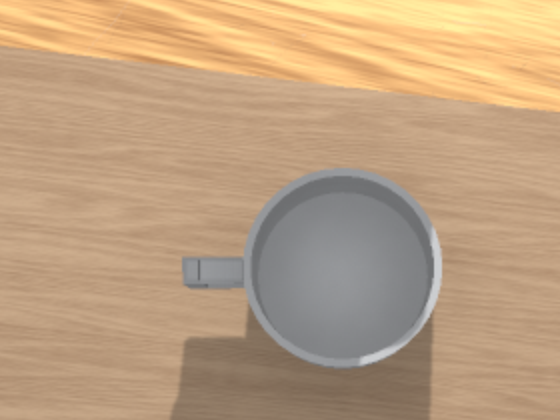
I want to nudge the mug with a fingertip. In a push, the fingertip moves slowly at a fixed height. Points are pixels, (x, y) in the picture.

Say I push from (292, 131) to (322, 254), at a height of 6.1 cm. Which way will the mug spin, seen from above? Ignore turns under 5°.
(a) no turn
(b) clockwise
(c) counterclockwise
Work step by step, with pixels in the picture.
In the picture, it goes mostly down.
The center of mass is at (330, 273). Projected to the push's height, it's at (329, 269).
The push's line passes through the center of mass.
Pushing down, through the center of mass, slides it with almost no turn.
Answer: a
